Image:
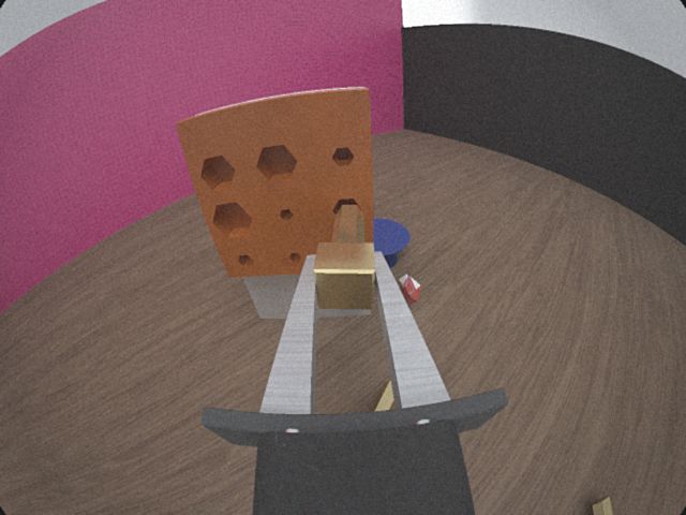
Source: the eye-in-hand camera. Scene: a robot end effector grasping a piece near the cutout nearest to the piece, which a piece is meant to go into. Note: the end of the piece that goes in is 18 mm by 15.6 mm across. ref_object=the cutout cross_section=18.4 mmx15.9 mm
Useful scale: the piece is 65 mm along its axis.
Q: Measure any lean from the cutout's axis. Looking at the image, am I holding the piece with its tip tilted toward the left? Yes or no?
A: No

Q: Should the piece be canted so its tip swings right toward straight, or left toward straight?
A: Left

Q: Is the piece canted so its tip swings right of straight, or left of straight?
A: Right

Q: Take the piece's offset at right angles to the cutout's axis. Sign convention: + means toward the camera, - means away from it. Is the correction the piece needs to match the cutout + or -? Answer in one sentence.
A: The correction is +.

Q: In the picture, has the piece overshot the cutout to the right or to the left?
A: It has overshot to the right.

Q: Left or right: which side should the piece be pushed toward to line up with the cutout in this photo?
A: left

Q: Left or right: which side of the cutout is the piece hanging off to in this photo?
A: right
